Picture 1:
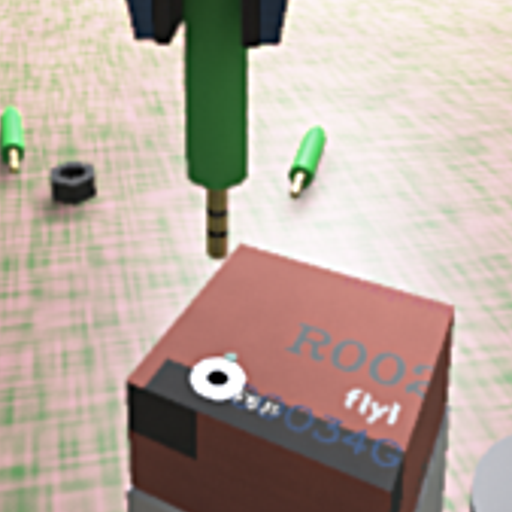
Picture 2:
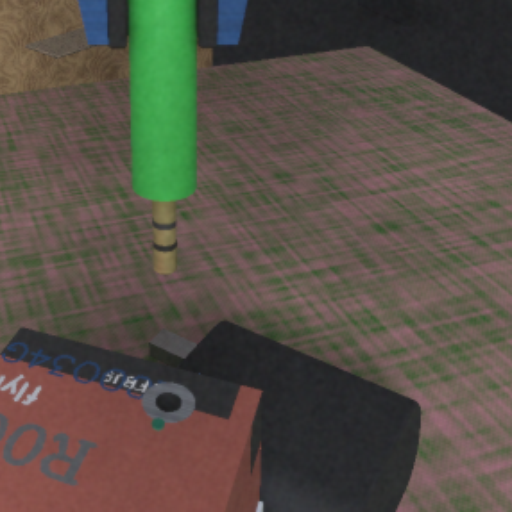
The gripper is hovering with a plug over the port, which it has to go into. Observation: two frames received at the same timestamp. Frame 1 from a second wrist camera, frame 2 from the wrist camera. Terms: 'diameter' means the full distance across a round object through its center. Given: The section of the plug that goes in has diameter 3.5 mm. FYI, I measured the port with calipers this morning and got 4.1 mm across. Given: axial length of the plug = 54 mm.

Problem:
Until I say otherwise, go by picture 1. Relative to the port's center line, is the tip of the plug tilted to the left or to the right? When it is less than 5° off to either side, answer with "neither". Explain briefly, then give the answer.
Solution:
Tip at (217, 255)
30 mm back along its center line: (216, 73)
If it were straight, that would be at (216, 72)
The difference has a component of 0.2 px to the left
At about 6.9 px/mm, that's 0.2 / 6.9 = 0.0 mm
Its rear end leans asin(0.0 / 30) = 0° that way
Answer: neither

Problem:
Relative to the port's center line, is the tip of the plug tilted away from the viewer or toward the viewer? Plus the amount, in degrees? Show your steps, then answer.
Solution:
If it were straight, the plug would be seen about 56° from end-on
It's seen about 56° from end-on
Its rear end leans 56 - 56 = 0°
Answer: 0°

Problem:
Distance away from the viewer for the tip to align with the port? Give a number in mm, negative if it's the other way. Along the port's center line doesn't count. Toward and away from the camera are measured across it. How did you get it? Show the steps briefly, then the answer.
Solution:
Picture 1: tip at (217, 255), port at (217, 378)
Picture 2: tip at (165, 270), port at (168, 402)
Let g be the gap along the axis, d the offset away from picture 1's camera, and s the offset to the right in picture 1
s ≈ 0.2 mm
In picture 1 it looks 16.8 mm out along the axis: 0.75 g + 0.66 d = 16.8
In picture 2 it looks 17.4 mm out along the axis: 0.74 g - 0.66 d - 0.09 s = 17.4
Solving: g = 23.0 mm, d = -0.6 mm
Answer: 0.6

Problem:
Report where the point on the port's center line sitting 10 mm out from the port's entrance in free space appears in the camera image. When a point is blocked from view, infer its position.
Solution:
(217, 325)

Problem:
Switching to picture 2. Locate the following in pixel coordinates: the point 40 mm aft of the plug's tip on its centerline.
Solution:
(162, 13)

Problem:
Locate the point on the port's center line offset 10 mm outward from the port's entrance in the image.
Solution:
(168, 347)

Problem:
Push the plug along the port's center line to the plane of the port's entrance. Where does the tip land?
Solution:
(166, 399)

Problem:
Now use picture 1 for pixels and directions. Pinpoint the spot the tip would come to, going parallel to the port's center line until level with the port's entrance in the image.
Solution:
(219, 381)
